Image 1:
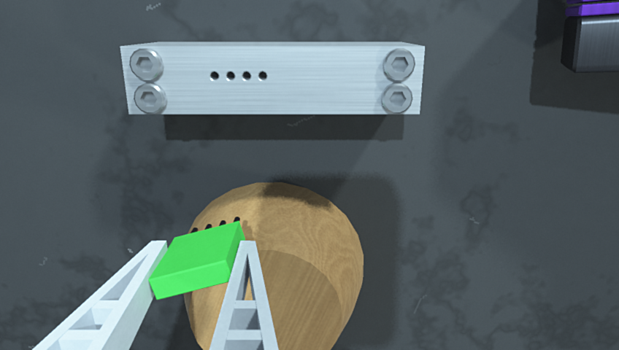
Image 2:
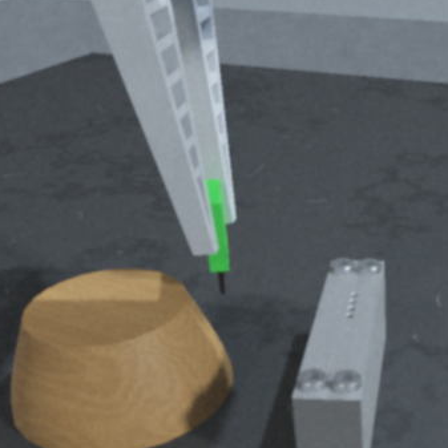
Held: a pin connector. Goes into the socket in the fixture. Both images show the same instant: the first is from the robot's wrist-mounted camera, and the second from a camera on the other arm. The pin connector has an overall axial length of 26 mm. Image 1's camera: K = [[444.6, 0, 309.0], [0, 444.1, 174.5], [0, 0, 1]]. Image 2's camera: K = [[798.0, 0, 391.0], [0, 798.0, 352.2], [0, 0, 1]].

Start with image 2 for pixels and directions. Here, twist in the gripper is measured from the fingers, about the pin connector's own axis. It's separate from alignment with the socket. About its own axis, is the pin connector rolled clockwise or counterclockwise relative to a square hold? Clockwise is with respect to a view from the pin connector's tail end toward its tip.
counterclockwise
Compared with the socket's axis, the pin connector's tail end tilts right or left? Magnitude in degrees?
right, 1°
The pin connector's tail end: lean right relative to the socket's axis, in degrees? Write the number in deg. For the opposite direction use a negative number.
1
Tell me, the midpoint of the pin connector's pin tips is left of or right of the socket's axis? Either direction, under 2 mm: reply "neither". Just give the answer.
left
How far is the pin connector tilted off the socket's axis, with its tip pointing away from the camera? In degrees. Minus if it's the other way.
1
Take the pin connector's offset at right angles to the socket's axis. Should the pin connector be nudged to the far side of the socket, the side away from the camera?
No
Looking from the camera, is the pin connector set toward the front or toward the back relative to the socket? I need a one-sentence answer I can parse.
It is set toward the back.
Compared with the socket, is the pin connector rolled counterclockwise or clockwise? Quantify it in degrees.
counterclockwise, 15°
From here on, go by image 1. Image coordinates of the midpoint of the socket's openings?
[238, 75]
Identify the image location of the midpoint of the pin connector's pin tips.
[216, 224]
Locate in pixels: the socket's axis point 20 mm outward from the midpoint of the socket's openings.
[221, 88]
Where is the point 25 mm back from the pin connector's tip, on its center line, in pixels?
[191, 279]
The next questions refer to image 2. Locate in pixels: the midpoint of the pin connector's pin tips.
[222, 283]
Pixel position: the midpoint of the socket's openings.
[352, 305]
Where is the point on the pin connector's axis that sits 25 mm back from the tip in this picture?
[211, 192]
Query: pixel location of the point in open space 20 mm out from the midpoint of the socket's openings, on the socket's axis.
[349, 232]
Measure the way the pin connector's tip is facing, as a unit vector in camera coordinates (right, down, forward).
[-0.01, 0.83, 0.56]
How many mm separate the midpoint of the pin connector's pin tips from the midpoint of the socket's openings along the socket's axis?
1.8 mm
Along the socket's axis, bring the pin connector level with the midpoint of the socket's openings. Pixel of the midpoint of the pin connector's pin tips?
[223, 289]
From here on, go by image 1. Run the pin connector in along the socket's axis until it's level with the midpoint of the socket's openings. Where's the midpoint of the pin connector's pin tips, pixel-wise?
[217, 221]
